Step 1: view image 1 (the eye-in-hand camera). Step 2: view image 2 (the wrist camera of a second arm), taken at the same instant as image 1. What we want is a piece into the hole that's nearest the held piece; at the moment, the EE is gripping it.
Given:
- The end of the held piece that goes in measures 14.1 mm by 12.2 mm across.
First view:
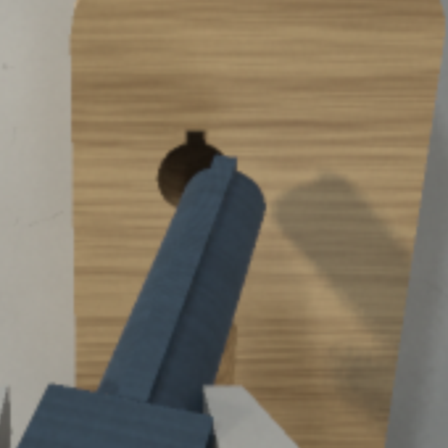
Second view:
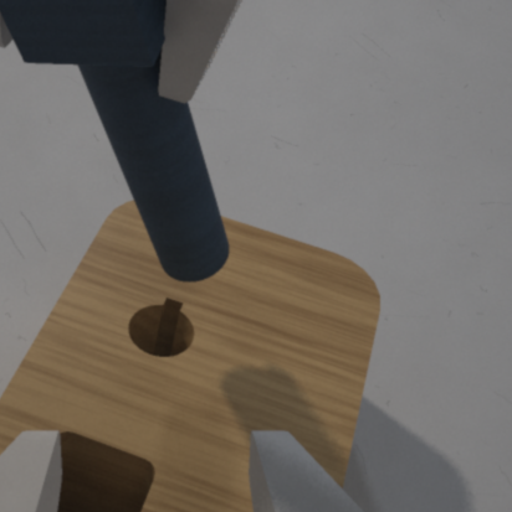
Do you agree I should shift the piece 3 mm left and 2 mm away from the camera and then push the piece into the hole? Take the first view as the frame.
Not yet. Swing the piece's rear end 21 degrees right and 7 degrees towards the camera, pivoting on its leading end. Then make that move, and push it straight in.
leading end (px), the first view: (224, 203)
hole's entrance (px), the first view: (194, 177)
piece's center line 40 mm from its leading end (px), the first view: (153, 395)
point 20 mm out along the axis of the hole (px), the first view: (206, 222)
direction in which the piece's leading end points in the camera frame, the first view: [0.30, -0.57, 0.77]
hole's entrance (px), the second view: (161, 330)
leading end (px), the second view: (194, 252)
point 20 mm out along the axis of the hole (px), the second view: (175, 257)
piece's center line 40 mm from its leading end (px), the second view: (131, 73)
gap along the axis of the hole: 19 mm
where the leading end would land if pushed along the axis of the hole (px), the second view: (178, 324)
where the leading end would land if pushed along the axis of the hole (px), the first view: (210, 161)
